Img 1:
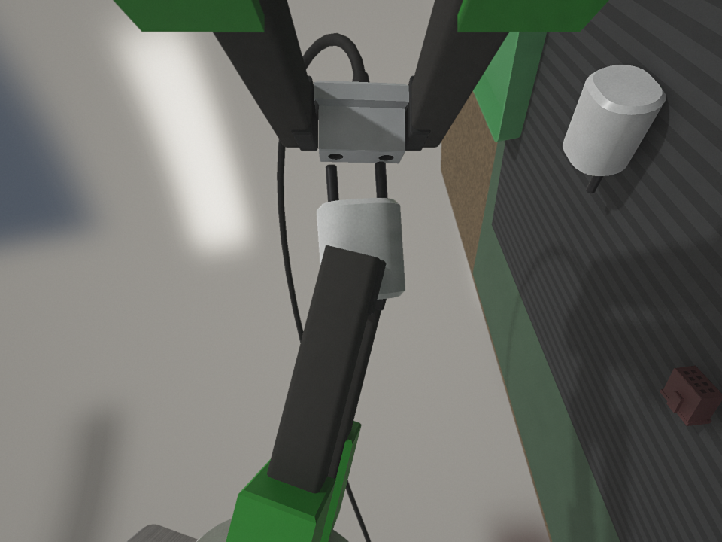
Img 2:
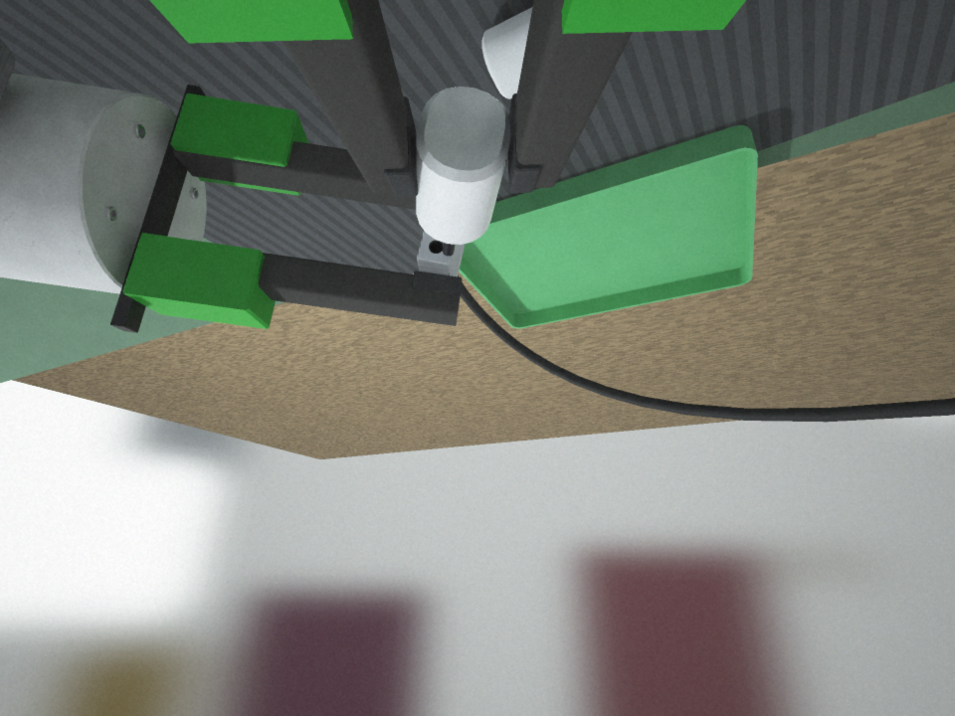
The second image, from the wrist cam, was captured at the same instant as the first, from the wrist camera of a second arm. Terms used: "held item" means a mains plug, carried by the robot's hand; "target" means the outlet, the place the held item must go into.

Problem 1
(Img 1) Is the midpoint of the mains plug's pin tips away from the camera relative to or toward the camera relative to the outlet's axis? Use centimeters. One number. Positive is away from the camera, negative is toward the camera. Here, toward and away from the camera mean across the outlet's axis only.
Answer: 0.45
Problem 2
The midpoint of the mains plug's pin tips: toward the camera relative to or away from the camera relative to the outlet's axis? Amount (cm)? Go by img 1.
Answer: away, 0.45 cm
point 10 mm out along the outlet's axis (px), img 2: (440,210)
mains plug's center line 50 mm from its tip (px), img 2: (465,132)
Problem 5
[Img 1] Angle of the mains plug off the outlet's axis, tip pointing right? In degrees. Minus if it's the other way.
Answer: -3.6
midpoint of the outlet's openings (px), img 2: (441,224)
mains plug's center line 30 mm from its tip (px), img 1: (360,241)
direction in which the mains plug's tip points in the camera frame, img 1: [-0.07, -1.00, -0.04]
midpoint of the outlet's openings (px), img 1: (361,157)
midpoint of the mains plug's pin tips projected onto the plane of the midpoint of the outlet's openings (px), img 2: (452,231)
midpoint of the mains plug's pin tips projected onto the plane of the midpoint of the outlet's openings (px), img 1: (355,161)
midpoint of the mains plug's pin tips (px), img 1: (355,164)
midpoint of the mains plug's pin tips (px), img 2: (452,229)
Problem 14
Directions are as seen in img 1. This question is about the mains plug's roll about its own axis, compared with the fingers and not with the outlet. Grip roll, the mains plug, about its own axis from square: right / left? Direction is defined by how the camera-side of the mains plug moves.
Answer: right
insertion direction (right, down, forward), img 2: [-0.02, 0.24, 0.97]
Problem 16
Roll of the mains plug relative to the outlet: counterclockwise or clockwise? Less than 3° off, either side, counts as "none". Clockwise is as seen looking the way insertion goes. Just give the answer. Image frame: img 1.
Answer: none
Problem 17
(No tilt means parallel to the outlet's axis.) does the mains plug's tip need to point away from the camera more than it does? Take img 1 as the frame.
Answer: yes
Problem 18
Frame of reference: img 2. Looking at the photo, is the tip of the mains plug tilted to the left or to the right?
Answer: To the left.
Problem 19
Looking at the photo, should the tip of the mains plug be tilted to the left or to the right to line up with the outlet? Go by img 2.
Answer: To the right.
